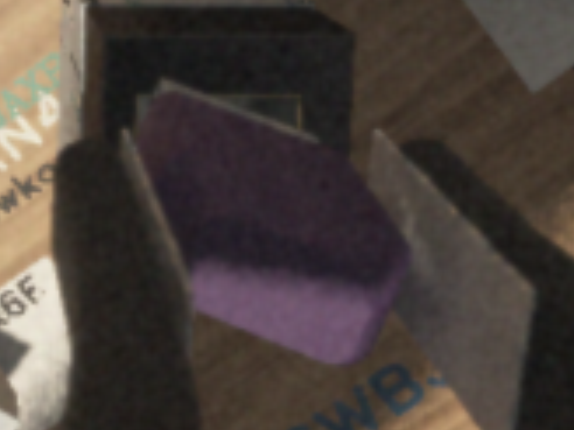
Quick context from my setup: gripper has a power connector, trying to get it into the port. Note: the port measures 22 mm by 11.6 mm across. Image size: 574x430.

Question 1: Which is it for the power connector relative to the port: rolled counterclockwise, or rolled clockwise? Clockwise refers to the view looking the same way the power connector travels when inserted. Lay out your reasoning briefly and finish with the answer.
Across its tip, its midline runs from (145, 113) to (300, 172)
Matched to the port, that would run from (141, 137) to (305, 148)
So it's rolled about 19° clockwise
Answer: clockwise
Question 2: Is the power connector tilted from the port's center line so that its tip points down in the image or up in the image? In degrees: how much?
down, 1 degree
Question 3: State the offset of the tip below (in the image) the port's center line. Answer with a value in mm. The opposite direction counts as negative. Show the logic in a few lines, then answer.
Tip at (222, 142), port at (217, 137)
Gap along the axis ≈ 1.9 mm
Pushed straight in, it lands at (217, 137)
Its miss has a component of 0.0 px up in the image
Scale that way ≈ 7.01 px/mm
Offset = 0.0 / 7.01 = 0.0 mm
Answer: 0.0
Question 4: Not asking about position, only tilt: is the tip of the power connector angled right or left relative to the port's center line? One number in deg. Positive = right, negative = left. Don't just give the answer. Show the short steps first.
Tip at (222, 142)
30 mm back along its center line: (265, 254)
If it were straight, that would be at (315, 261)
The difference has a component of 48.3 px left
At about 9.74 px/mm, that's 48.3 / 9.74 = 5.0 mm
Its back end leans asin(5.0 / 30) = 10° that way, so its tip points right
Answer: +10
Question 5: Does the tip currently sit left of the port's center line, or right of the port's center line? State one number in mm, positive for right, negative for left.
0.0
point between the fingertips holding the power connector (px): (245, 196)
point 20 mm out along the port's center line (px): (271, 206)
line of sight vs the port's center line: 28 degrees
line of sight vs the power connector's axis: 22 degrees
